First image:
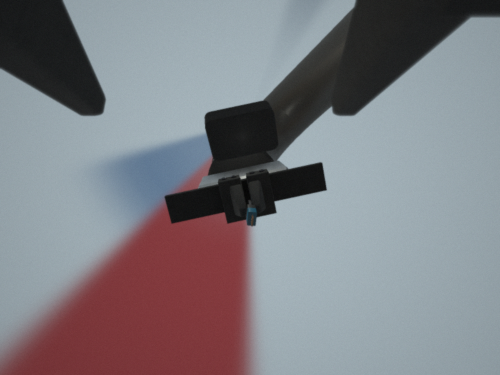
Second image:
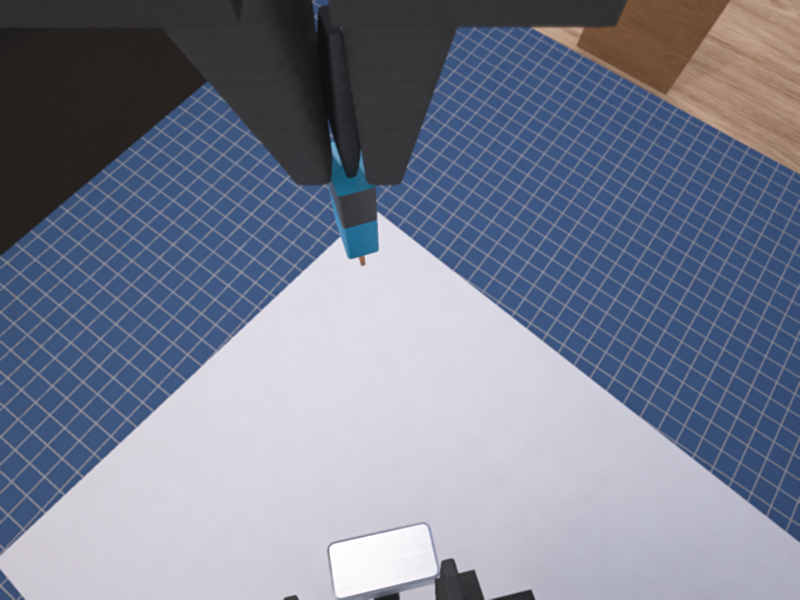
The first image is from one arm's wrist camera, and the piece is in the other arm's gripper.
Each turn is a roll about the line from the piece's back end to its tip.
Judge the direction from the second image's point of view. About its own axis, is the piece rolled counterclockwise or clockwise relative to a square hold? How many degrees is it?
18 degrees counterclockwise
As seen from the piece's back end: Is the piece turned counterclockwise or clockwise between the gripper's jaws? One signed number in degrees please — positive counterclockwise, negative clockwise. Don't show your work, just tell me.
18
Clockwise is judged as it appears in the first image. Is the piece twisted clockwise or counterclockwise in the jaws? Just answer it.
Clockwise
